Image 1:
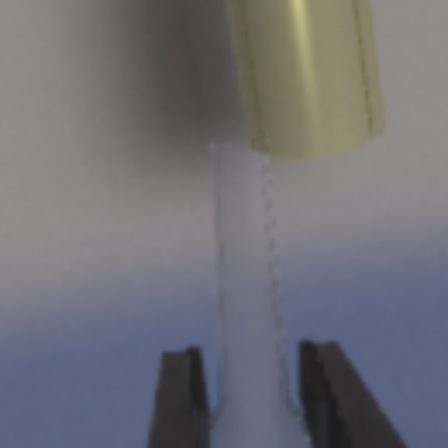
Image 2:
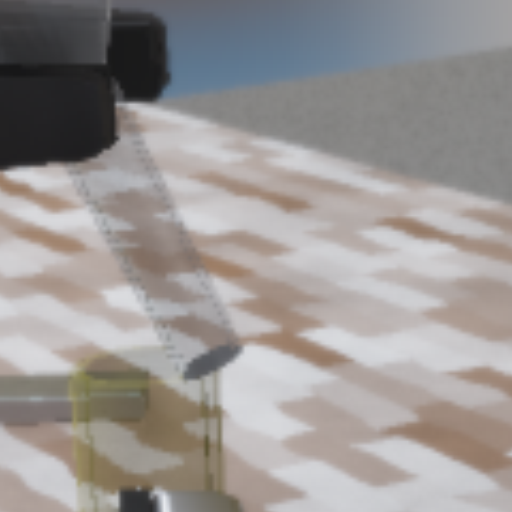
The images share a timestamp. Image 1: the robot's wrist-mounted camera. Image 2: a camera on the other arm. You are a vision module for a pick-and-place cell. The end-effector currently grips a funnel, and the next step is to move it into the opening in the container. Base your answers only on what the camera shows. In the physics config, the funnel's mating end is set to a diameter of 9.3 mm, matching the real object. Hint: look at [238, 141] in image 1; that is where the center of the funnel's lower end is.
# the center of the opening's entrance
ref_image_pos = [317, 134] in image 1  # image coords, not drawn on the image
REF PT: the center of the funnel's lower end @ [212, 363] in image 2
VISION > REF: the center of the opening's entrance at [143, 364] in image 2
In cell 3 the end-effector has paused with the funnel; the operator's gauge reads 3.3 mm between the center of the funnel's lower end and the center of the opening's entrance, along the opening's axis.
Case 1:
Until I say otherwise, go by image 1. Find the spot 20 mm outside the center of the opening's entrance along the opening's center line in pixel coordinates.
[336, 276]

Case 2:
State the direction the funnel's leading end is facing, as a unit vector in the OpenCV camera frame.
[-0.06, -0.99, 0.09]

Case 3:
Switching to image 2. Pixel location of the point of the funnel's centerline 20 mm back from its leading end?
[129, 202]

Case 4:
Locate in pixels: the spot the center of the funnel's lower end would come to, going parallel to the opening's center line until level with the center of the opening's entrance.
[214, 392]

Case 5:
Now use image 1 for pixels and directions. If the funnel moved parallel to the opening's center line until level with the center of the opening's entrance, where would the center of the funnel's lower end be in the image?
[234, 118]

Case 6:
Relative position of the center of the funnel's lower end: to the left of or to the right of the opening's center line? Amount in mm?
10.2 mm left

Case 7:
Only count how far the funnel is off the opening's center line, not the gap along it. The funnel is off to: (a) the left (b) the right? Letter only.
a

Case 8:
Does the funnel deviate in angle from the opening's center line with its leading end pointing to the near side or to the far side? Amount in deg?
23° to the far side

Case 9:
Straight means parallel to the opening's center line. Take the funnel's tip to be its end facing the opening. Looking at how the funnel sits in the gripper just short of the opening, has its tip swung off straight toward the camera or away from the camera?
Its tip has swung 23° away from the camera.

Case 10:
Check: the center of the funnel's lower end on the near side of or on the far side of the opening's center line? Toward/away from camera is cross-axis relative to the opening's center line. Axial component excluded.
Far side

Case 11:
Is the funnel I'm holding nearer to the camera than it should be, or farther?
It's farther than it should be.

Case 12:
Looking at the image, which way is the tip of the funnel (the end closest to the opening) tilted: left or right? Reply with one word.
right

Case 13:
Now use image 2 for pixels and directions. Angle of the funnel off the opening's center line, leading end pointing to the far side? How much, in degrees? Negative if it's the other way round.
-1
